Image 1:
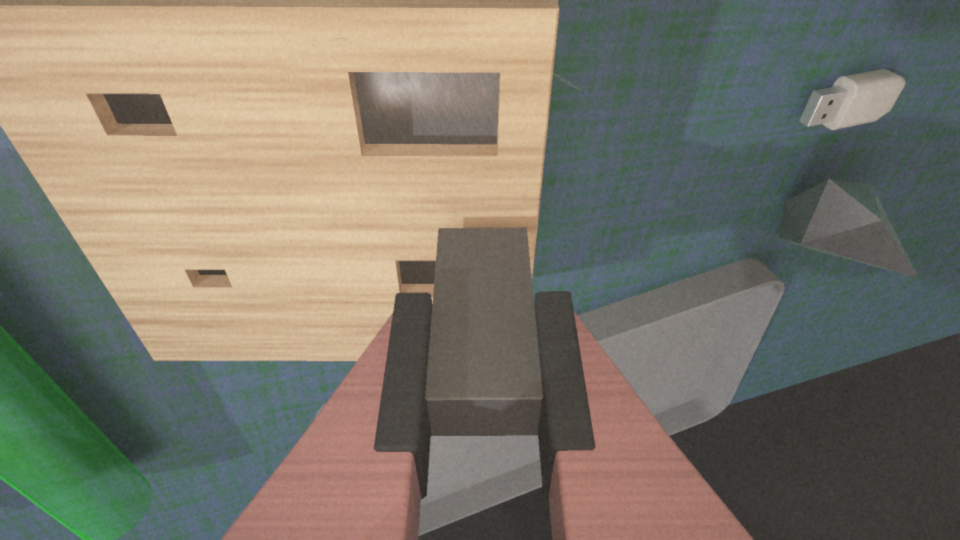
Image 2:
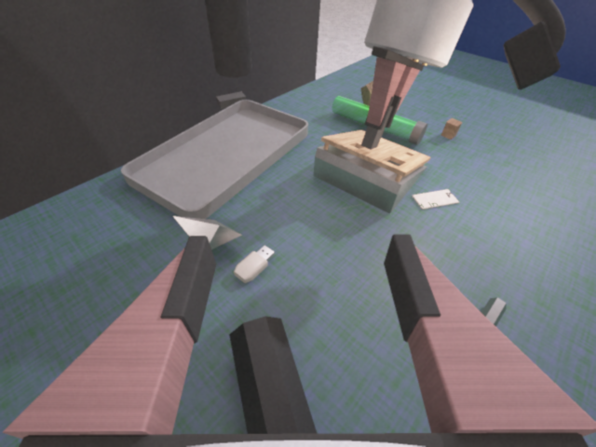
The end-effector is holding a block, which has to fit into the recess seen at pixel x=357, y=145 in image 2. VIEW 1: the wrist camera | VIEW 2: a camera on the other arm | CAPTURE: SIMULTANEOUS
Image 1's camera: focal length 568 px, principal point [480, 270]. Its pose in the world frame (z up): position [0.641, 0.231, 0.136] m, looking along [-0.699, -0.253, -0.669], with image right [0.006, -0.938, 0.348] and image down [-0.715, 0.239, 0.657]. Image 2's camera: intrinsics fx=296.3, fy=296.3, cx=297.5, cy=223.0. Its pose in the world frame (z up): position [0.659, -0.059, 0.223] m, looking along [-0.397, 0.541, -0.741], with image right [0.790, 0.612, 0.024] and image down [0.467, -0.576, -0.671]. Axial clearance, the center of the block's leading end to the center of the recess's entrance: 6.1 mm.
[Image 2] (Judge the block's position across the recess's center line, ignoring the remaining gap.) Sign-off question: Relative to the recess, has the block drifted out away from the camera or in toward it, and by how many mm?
In toward the camera, 15.6 mm

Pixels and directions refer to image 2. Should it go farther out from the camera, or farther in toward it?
Farther out from the camera, 15.6 mm.

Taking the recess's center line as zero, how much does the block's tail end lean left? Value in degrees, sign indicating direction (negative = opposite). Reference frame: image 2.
0

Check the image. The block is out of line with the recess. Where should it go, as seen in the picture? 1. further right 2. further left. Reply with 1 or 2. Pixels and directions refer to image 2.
2

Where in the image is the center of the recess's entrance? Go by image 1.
[437, 279]

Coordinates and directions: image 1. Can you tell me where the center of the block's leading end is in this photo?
[482, 247]

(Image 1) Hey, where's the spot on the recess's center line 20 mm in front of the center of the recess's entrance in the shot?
[433, 343]

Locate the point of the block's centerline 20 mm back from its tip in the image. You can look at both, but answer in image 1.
[483, 316]

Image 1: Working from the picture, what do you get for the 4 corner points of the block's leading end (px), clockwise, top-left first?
[438, 227], [526, 226], [524, 266], [441, 266]

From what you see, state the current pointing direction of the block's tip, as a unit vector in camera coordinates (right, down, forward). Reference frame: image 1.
[0.00, -0.70, 0.72]

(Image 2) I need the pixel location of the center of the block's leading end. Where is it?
[368, 146]

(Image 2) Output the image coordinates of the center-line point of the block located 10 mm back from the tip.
[372, 137]

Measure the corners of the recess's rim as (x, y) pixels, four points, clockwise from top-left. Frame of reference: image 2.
[348, 144], [356, 142], [366, 146], [359, 148]

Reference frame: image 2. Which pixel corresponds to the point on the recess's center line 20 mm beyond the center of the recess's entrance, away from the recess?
[364, 127]

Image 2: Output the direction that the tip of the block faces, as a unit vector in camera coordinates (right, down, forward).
[-0.23, 0.83, 0.51]

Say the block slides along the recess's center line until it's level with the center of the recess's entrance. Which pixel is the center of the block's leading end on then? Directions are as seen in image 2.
[366, 152]

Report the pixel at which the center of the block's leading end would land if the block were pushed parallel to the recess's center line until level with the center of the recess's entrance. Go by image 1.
[482, 229]
